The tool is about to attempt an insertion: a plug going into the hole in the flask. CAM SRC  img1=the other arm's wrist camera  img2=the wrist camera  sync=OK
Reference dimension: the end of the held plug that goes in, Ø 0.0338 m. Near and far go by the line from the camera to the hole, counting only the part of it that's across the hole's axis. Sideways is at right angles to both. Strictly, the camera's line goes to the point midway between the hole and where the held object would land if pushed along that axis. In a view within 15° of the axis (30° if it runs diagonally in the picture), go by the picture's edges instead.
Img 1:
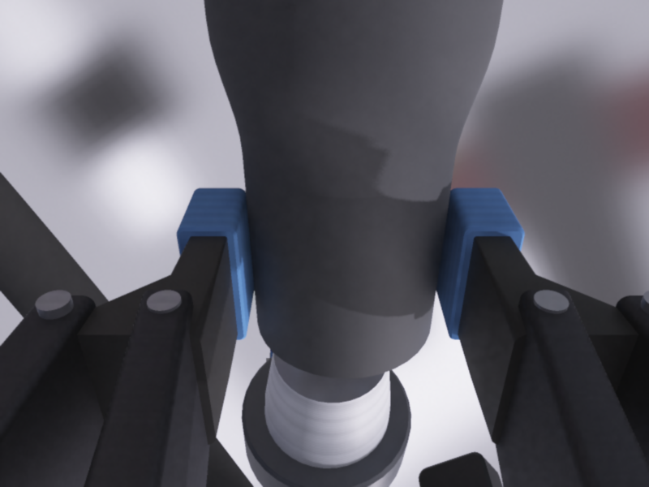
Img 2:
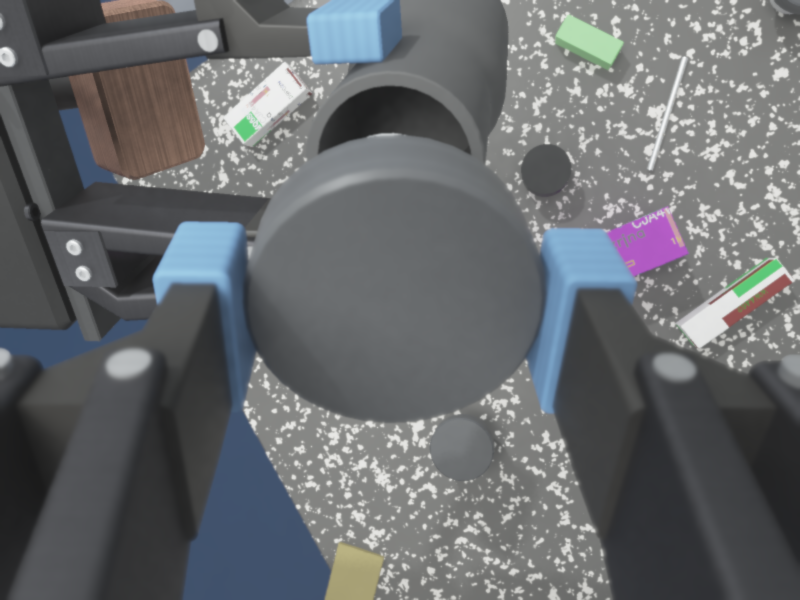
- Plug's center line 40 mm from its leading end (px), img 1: [325, 430]
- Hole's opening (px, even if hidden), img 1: [343, 314]
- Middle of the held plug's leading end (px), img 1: [331, 351]
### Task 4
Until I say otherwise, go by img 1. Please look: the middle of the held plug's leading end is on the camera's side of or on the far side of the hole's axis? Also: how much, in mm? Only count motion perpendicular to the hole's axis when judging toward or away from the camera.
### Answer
Far side, 0.8 mm
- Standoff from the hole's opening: 12.8 mm
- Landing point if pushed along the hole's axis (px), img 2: [398, 176]
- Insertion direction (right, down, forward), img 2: [0.14, -0.52, 0.84]
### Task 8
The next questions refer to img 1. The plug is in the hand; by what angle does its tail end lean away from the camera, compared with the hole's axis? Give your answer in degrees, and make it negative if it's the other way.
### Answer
+10
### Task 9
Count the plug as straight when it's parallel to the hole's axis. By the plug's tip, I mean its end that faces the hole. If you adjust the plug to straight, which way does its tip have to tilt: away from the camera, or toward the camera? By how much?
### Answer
Away from the camera, 10 degrees
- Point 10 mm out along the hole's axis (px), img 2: [386, 181]
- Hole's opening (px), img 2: [393, 164]
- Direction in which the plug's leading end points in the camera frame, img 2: [-0.03, -0.54, 0.84]
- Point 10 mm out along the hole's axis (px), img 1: [343, 345]
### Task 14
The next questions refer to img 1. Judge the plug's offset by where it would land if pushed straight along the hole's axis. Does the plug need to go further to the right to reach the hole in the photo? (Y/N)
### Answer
Y
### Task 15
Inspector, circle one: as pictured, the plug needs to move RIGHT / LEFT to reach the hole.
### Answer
Right
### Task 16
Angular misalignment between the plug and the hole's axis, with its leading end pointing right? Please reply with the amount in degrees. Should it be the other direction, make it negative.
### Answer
+2
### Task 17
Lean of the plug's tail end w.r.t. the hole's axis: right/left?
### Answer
Left
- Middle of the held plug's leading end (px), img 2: [390, 199]
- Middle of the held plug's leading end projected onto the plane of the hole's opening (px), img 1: [331, 311]
